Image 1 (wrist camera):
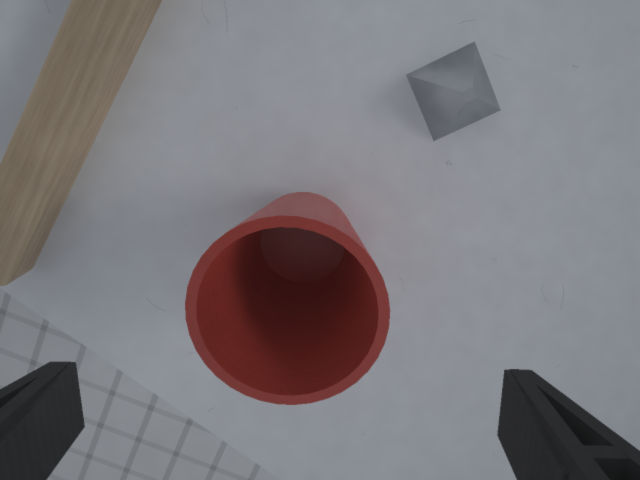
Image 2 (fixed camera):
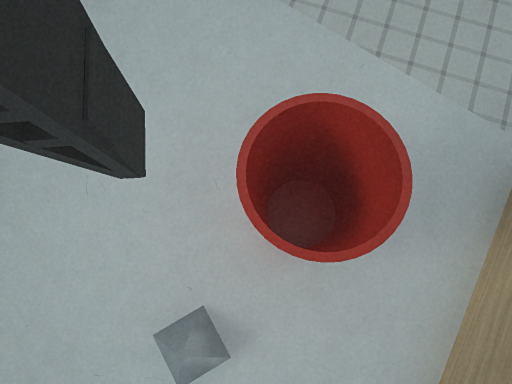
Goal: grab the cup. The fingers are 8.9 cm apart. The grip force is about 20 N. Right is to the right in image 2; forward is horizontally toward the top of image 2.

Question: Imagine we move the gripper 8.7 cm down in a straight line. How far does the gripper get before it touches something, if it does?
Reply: All the way
